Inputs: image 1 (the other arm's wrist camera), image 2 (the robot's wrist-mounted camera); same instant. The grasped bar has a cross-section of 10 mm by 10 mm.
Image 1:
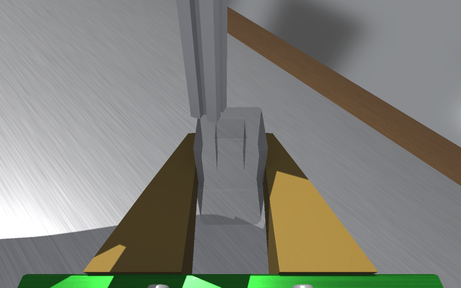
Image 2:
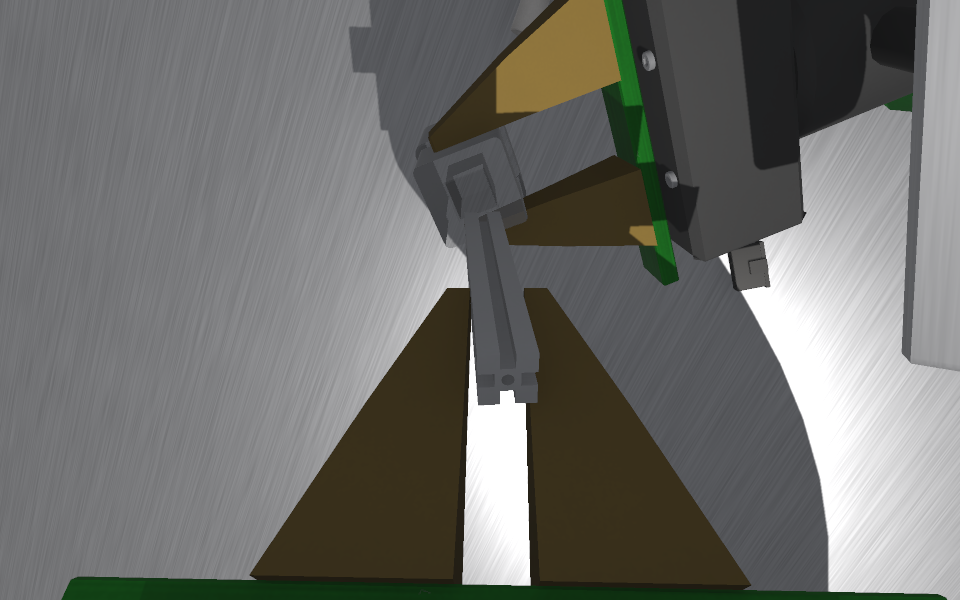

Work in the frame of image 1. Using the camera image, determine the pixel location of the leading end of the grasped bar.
(209, 111)
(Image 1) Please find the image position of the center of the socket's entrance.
(230, 127)
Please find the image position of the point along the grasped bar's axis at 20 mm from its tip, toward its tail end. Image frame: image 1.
(206, 61)
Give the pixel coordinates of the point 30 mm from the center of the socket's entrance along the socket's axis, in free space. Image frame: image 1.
(230, 52)
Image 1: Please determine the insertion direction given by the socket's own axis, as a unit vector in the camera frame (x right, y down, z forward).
[0.00, 0.72, 0.69]
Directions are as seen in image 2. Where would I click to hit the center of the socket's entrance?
(471, 195)
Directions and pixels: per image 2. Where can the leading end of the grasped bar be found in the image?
(482, 228)
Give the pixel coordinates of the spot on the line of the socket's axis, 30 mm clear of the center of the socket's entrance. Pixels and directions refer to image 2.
(471, 236)
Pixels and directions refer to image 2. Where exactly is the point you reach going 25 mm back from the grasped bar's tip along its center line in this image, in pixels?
(488, 264)
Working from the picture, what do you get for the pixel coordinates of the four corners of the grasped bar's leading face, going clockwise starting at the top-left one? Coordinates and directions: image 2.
(464, 212), (499, 211), (499, 244), (465, 245)
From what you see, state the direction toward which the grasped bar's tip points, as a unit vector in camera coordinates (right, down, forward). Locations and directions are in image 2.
[-0.05, -0.47, 0.88]
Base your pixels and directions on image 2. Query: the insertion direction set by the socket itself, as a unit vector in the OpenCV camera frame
[-0.01, -0.50, 0.87]
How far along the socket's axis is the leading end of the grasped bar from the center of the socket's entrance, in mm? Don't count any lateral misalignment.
7.8 mm
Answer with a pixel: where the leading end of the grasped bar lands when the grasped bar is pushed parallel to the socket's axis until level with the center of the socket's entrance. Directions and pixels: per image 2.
(482, 219)
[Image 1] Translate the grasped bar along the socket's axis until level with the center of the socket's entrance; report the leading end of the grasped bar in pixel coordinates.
(210, 127)
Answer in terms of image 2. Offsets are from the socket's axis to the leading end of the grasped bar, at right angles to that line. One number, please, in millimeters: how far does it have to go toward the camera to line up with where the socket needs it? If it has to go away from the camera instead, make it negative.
+7.2 mm
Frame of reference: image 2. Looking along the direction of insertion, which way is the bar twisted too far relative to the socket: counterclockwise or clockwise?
clockwise
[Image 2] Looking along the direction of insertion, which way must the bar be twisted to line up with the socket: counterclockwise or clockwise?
counterclockwise
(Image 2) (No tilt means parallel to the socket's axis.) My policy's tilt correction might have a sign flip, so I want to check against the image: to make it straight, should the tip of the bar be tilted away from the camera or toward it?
The tip should be tilted toward the camera.
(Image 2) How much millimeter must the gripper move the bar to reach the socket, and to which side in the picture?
3.0 mm to the left
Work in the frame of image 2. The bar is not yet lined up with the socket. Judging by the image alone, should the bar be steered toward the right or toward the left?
Toward the left
